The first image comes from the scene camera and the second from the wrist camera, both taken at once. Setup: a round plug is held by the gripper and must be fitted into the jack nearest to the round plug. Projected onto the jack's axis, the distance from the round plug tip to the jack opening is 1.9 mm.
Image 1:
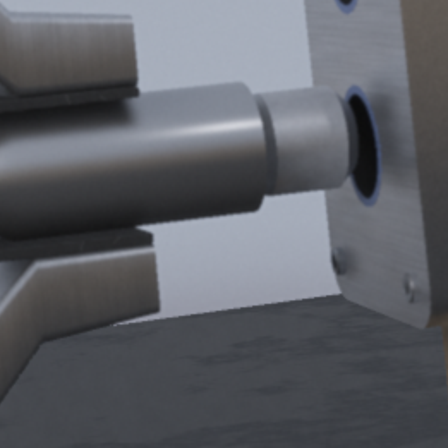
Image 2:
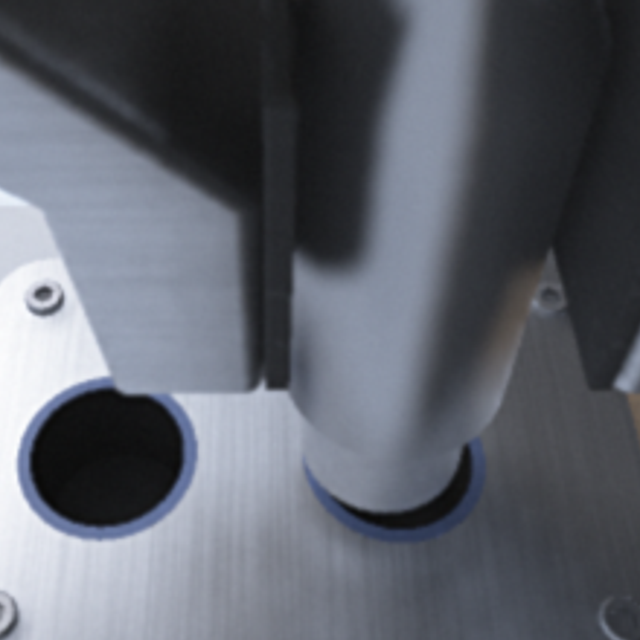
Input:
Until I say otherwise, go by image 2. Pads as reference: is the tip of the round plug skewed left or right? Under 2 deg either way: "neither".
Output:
neither
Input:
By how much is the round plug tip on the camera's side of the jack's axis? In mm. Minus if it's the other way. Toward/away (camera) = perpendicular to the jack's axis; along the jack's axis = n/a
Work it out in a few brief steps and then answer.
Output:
Image 2: tip at x=377, y=450, jack at x=393, y=456
Image 1: tip at x=345, y=135, jack at x=361, y=146
Let g be the gap along the axis, d the offset away from image 2's camera, and s the offset to the right in image 2
s ≈ -1.5 mm
In image 2 it looks 0.1 mm out along the axis: 0.48 g + 0.88 d + 0.01 s = 0.1
In image 1 it looks 1.9 mm out along the axis: 0.96 g - 0.27 d + 0.11 s = 1.9
Solving: g = 1.9 mm, d = -0.9 mm
=> 0.9
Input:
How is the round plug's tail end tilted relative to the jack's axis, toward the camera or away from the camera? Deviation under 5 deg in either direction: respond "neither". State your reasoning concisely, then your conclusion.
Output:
If it were straight, the round plug would be seen about 28° from end-on
It's seen about 30° from end-on
Its tail end leans 30 - 28 = 2° away from the camera, so its tip points toward the camera
=> neither
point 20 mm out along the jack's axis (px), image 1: x=218, y=164
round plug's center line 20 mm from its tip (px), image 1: x=203, y=151
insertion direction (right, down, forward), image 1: [0.98, -0.12, 0.16]
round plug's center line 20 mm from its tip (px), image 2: x=399, y=316
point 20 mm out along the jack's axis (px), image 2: x=422, y=333
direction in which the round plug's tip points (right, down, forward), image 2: [0.03, 0.66, 0.75]
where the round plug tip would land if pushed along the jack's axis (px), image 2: x=375, y=460
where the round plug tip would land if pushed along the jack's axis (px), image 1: x=359, y=133
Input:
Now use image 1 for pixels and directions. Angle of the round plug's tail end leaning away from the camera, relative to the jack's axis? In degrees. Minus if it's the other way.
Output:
-2
